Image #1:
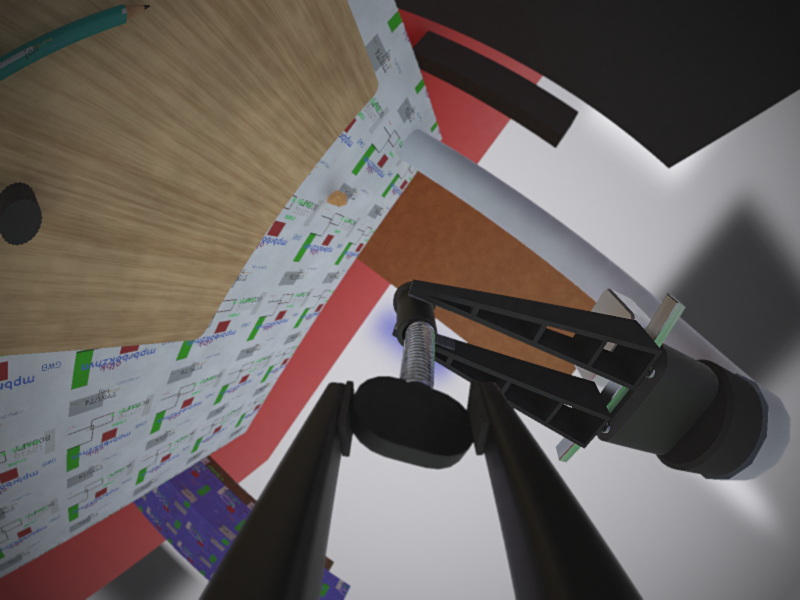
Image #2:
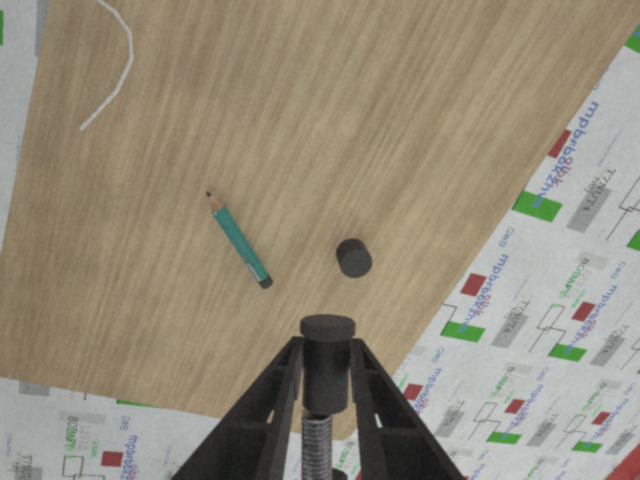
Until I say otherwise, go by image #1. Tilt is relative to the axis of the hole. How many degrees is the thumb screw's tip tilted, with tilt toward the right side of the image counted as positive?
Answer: 5°

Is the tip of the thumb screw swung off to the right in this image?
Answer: Yes.

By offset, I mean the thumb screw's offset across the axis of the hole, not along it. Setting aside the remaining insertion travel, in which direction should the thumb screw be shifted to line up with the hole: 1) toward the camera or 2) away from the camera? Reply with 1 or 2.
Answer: 2

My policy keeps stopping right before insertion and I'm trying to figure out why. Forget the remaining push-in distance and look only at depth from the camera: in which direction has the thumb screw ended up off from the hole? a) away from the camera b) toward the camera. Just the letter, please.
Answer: b

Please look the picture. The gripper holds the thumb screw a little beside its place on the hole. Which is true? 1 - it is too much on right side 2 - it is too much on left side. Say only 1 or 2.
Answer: 1
